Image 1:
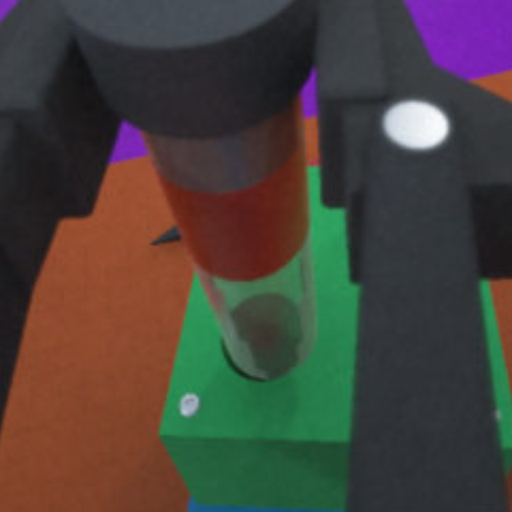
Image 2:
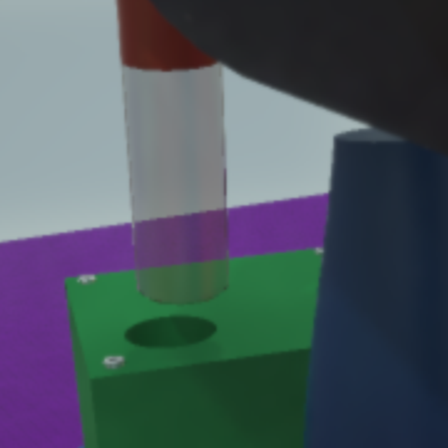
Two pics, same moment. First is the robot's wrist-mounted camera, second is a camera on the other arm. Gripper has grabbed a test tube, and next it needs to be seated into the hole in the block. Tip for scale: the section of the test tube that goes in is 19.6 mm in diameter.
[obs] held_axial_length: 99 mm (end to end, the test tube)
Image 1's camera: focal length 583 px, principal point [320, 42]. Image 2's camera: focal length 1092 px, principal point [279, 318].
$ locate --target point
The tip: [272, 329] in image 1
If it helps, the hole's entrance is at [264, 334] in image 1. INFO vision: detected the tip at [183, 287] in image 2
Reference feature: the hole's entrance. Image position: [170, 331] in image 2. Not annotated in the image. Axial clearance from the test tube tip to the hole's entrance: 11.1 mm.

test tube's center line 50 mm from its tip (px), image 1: [246, 214]
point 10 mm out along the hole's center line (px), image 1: [260, 313]
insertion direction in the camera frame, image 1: [0.03, 0.78, 0.62]
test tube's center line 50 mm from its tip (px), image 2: [171, 52]
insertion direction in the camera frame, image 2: [0.05, 0.94, 0.34]
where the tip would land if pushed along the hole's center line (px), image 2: [187, 335]
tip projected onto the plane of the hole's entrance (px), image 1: [275, 353]

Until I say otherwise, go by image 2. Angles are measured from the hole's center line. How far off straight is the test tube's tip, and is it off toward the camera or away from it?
7°, away from the camera

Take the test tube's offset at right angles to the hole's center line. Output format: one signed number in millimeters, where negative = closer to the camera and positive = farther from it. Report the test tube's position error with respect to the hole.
-4

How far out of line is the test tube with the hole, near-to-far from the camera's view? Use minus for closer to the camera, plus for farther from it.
-4 mm

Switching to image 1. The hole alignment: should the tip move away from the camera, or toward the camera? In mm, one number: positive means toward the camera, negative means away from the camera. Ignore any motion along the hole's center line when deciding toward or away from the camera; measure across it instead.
-5

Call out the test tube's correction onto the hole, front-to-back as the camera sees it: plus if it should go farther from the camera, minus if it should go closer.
+5 mm
